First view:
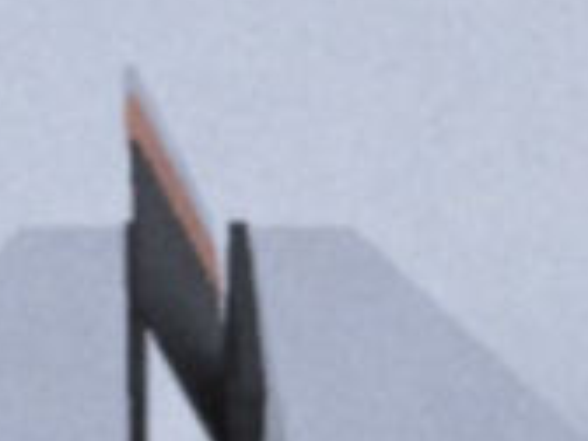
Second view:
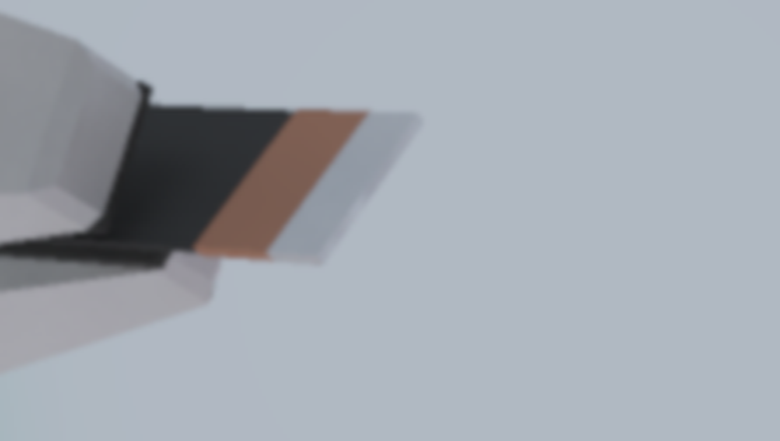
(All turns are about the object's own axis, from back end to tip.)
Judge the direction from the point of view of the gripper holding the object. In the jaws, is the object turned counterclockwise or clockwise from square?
counterclockwise

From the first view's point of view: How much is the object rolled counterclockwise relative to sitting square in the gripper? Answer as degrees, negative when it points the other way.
+25
